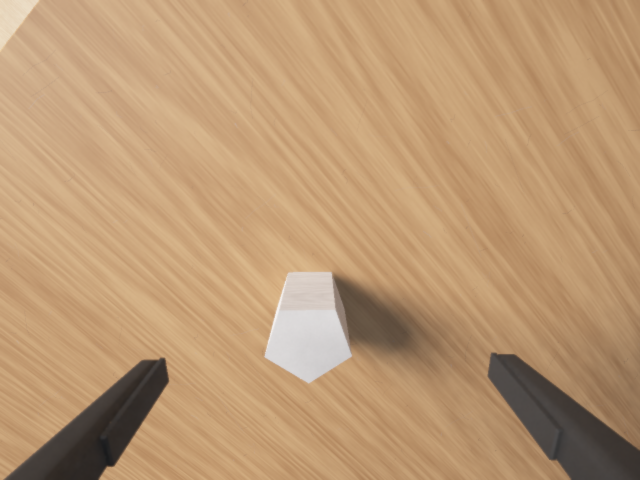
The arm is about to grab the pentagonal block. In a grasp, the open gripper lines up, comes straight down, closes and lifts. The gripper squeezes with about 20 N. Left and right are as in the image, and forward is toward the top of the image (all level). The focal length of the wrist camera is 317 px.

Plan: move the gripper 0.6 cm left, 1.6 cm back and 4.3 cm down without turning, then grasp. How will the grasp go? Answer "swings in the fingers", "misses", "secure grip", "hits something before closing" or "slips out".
secure grip
